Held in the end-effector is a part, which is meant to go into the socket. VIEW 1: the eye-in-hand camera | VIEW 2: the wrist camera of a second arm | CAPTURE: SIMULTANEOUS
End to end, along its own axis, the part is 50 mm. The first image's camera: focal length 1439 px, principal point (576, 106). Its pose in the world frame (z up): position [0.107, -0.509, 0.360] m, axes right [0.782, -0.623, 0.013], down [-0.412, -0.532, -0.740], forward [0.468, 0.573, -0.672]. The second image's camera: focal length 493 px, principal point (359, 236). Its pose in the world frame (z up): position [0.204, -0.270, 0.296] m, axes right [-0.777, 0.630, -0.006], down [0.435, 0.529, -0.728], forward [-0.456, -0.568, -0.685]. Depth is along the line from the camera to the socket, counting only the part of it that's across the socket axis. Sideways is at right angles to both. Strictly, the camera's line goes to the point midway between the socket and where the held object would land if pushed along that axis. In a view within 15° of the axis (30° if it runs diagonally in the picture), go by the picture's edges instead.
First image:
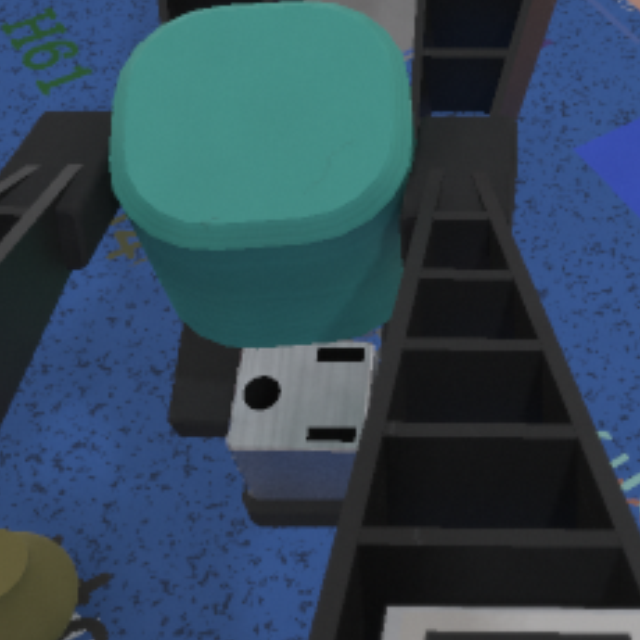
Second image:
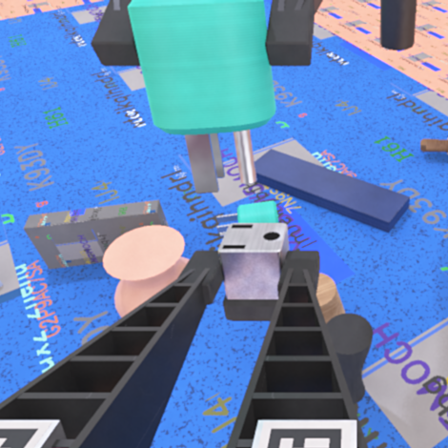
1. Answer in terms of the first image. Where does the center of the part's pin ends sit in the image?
(312, 294)

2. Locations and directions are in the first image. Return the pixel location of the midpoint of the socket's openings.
(301, 393)

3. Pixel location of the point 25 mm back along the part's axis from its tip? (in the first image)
(289, 214)

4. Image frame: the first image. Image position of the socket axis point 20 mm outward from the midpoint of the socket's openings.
(279, 330)

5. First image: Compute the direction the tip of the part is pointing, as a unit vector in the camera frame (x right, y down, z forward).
[-0.04, 0.51, 0.86]

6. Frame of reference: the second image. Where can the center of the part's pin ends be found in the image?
(229, 183)

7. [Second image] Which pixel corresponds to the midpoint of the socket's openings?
(253, 236)

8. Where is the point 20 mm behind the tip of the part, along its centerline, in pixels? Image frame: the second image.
(217, 116)

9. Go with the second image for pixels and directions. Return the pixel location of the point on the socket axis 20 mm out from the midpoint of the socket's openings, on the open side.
(246, 180)

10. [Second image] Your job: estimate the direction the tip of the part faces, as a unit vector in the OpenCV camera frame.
[0.04, 0.90, 0.44]

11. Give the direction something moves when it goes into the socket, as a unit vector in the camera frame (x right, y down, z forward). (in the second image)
[0.00, 0.85, 0.53]

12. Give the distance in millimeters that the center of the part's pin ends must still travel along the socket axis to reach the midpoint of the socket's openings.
21 mm

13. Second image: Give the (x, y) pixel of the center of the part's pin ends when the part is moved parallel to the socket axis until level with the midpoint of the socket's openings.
(238, 244)

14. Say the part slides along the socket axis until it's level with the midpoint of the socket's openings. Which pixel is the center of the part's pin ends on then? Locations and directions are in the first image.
(332, 363)

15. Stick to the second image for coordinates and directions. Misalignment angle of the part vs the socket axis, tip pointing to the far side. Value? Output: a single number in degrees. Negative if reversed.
-6

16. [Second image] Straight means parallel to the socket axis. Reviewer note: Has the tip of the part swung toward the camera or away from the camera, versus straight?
The tip has swung 6° toward the camera.

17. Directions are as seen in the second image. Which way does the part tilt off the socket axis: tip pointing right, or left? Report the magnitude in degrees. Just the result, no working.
1° right

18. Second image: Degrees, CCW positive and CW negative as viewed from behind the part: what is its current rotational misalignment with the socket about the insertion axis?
7°

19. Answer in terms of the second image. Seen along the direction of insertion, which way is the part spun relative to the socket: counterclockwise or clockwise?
It's spun counterclockwise.

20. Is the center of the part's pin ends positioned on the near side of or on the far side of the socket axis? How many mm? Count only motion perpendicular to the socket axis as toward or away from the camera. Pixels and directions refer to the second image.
4 mm to the near side

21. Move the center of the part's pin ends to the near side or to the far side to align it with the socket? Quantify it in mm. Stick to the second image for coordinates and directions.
4 mm to the far side

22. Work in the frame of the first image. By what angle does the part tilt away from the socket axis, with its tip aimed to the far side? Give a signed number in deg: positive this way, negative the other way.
6

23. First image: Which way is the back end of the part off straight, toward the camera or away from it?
Toward the camera, by 6°.

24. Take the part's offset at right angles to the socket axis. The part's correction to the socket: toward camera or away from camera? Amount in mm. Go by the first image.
Toward camera, 3 mm.

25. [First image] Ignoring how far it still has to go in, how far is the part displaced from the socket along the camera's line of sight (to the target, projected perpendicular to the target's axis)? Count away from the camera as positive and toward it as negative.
+3 mm
